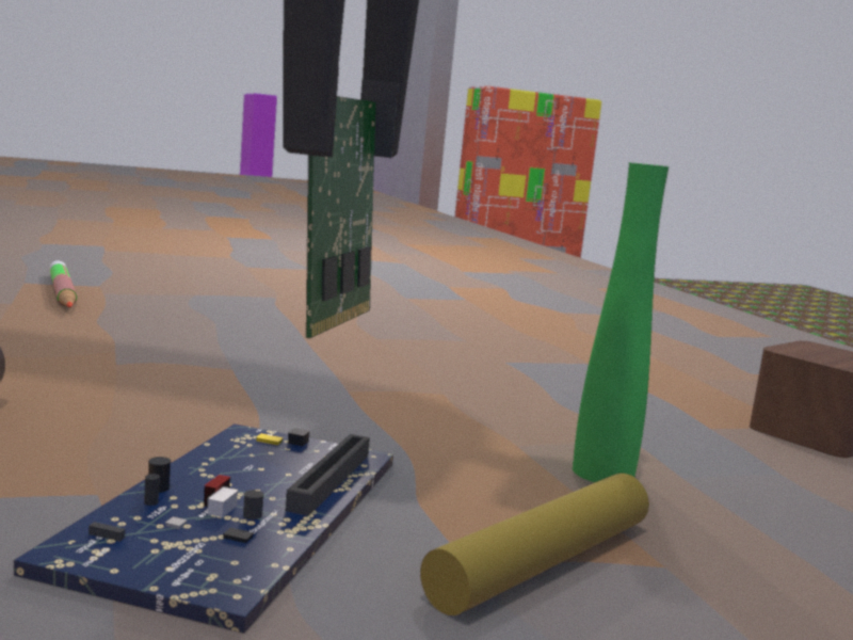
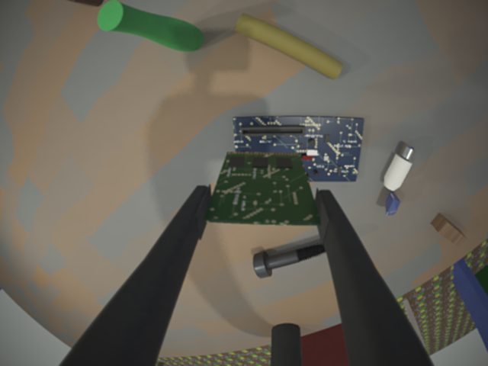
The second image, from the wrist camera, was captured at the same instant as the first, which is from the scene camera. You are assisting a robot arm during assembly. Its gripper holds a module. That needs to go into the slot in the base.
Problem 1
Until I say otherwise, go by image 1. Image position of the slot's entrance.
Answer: (331, 460)
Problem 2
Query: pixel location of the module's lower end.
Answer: (340, 323)
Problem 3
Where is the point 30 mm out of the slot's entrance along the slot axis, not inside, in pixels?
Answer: (339, 369)
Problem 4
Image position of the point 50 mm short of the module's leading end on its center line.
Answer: (343, 162)
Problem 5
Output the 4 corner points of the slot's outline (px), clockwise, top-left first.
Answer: (295, 487), (353, 435), (362, 437), (306, 489)
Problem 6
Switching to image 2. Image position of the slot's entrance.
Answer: (272, 131)
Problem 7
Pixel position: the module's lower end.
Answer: (263, 153)
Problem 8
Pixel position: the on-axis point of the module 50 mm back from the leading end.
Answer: (263, 196)
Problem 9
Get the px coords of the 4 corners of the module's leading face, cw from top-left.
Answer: (228, 151), (299, 153), (298, 155), (228, 153)
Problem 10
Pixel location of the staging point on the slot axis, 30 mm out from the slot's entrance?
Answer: (274, 142)
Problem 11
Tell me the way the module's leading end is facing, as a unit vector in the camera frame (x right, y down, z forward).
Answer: [0.08, -0.51, 0.85]
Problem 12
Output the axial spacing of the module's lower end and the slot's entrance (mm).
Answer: 43 mm
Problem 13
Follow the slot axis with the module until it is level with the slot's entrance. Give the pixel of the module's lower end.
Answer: (264, 135)
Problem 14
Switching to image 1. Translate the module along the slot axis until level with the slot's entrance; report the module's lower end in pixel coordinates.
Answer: (330, 451)
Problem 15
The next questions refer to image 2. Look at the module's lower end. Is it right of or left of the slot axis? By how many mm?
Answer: left, 7 mm
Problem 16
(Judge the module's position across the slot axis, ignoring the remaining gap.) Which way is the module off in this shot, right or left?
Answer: It's off to the left.
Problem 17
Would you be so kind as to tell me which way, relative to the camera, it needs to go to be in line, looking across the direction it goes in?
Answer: Toward the camera
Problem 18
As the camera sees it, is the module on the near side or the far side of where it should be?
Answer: the far side
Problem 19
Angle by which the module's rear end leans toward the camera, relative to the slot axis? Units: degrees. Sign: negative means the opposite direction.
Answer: -3.3
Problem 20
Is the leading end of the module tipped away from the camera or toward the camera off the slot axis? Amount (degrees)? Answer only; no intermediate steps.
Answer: toward, 3.3°
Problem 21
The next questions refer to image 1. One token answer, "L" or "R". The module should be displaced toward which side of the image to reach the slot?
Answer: R
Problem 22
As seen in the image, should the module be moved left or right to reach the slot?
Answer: Right
